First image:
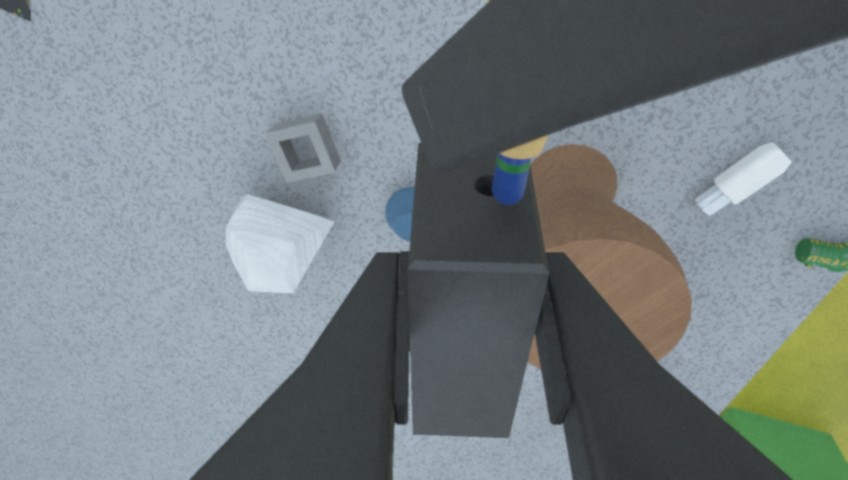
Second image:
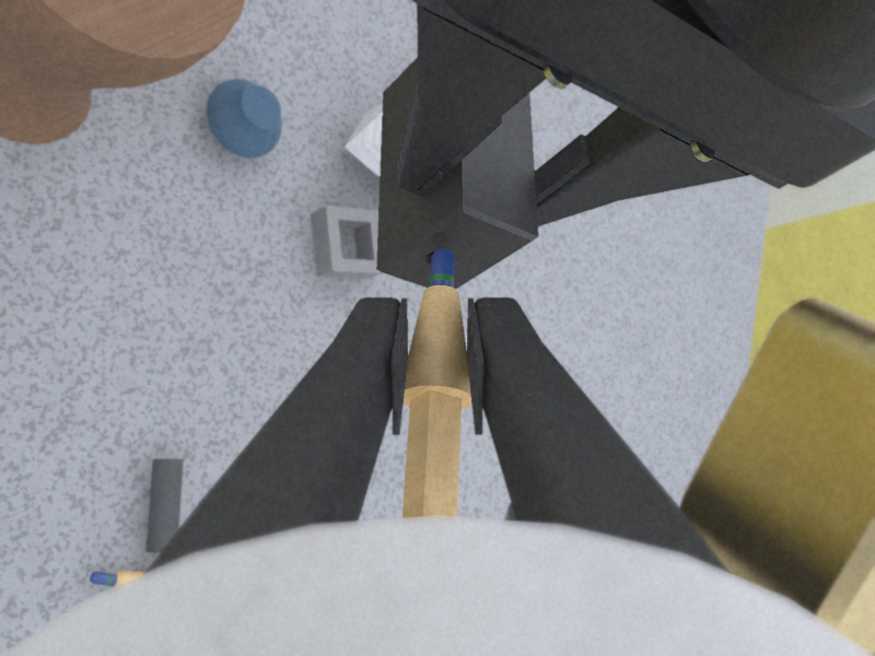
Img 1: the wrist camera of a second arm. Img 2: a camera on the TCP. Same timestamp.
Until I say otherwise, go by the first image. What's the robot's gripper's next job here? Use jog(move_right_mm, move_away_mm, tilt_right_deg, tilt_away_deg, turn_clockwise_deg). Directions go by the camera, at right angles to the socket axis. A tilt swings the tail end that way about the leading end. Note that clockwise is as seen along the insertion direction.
jog(-2.7, 4.6, -2, -2, 0)
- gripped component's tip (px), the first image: (506, 197)
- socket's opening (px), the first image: (491, 185)
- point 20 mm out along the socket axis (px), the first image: (504, 71)
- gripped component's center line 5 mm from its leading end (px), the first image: (511, 170)
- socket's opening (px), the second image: (437, 258)
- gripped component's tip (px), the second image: (443, 253)
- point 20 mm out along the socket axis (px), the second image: (437, 343)
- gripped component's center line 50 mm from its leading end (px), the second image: (430, 489)
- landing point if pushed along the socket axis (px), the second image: (443, 246)
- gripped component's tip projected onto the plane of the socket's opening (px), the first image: (505, 205)
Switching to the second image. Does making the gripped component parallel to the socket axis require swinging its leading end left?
yes
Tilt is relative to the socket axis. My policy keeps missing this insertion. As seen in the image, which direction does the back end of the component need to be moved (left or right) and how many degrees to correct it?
Right, 3 degrees
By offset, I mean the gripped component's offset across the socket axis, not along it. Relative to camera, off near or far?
Near
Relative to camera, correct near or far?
Far
